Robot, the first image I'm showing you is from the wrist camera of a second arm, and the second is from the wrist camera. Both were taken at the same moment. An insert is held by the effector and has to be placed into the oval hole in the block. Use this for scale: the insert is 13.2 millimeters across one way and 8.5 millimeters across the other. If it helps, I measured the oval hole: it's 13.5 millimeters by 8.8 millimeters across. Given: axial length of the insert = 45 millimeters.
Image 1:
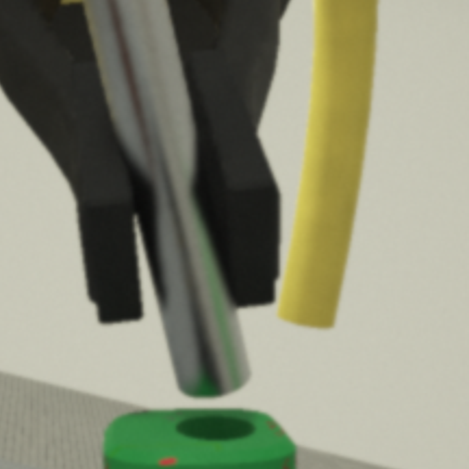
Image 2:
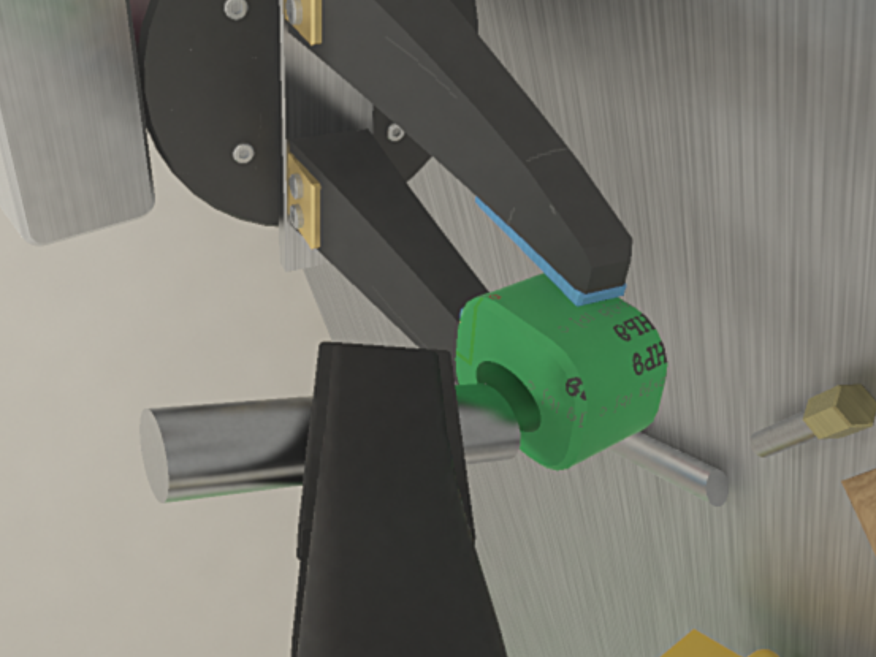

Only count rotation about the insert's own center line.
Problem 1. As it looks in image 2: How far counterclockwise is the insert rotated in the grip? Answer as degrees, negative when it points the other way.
0
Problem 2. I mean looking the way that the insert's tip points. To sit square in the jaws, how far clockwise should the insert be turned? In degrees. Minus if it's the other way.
0
